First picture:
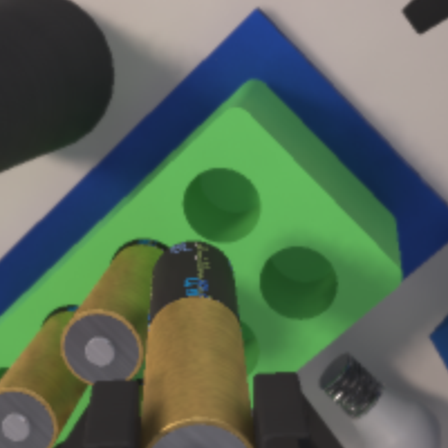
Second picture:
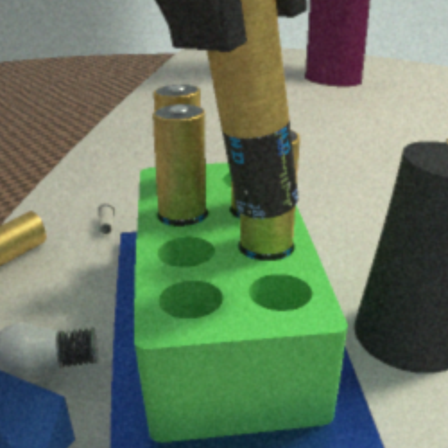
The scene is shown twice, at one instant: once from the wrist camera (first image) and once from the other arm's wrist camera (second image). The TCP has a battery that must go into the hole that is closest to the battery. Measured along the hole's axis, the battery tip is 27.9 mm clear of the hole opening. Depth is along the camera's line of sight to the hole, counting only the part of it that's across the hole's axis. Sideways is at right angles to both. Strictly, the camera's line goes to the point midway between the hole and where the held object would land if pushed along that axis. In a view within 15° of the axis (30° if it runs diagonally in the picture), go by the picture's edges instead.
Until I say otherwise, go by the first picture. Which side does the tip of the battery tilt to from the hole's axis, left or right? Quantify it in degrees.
12° left
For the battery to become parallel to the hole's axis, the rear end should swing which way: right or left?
left
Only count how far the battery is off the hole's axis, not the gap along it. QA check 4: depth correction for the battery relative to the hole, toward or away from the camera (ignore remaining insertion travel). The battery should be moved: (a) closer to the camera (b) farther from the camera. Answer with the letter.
a
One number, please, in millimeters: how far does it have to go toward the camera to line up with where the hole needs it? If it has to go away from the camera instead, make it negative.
+8 mm
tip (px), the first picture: (193, 277)
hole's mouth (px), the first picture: (221, 205)
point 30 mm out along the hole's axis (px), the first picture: (200, 249)
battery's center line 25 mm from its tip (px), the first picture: (194, 335)
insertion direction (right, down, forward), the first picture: [0.13, -0.21, 0.97]
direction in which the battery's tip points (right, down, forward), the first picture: [-0.07, -0.27, 0.96]
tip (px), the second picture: (267, 201)
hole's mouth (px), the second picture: (280, 291)
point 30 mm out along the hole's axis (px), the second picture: (285, 205)
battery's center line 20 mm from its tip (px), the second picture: (258, 142)
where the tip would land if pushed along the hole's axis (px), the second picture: (264, 280)
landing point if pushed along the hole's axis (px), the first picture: (213, 234)
